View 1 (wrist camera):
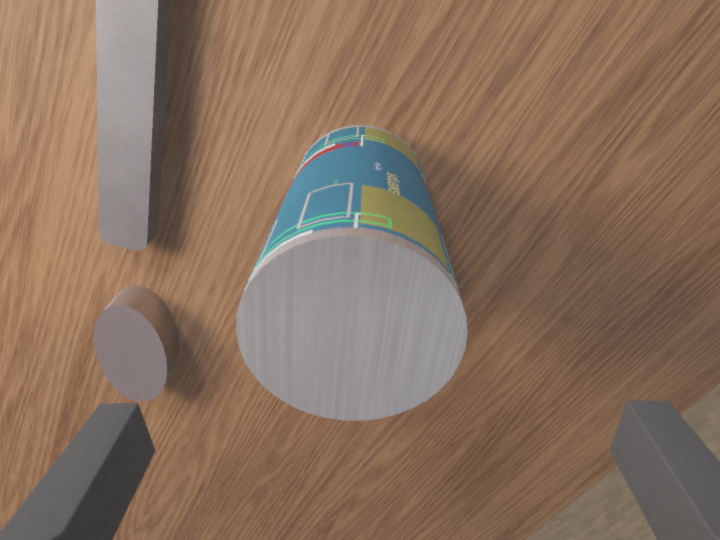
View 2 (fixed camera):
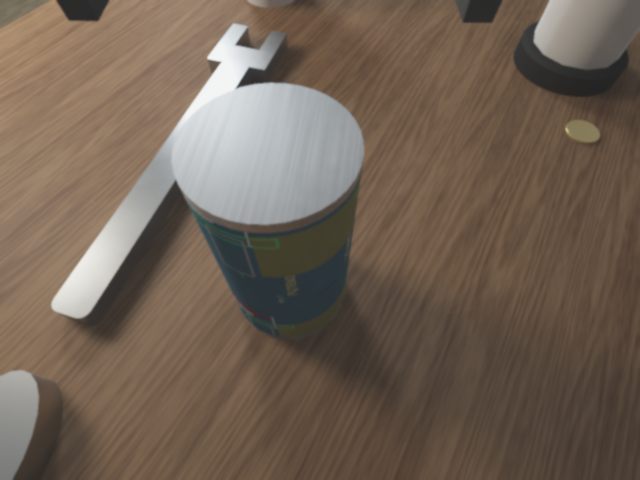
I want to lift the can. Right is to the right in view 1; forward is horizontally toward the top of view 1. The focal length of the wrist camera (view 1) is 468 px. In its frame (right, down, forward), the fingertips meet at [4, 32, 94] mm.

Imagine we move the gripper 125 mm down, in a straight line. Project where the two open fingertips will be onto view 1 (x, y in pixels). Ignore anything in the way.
[266, 201] and [485, 196]

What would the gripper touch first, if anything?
The can

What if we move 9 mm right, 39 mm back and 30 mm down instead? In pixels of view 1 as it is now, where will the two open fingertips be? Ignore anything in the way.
[248, 441] and [566, 441]

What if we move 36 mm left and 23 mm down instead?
[40, 352] and [421, 349]

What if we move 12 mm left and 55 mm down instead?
[182, 285] and [491, 280]

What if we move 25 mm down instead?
[189, 348] and [570, 345]

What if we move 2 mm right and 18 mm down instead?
[186, 368] and [589, 365]

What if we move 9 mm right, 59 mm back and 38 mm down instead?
[261, 461] and [544, 461]
